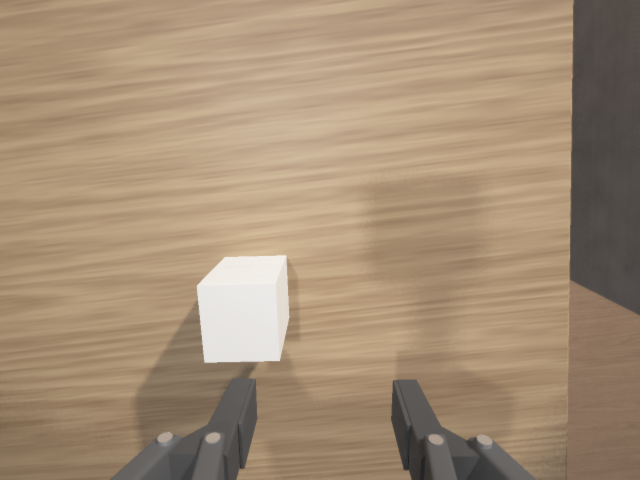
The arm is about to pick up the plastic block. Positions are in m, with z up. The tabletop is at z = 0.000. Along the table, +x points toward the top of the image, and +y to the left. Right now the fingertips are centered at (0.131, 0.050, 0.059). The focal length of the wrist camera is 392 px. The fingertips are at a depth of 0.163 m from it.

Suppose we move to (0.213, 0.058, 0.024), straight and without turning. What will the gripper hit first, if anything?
The plastic block
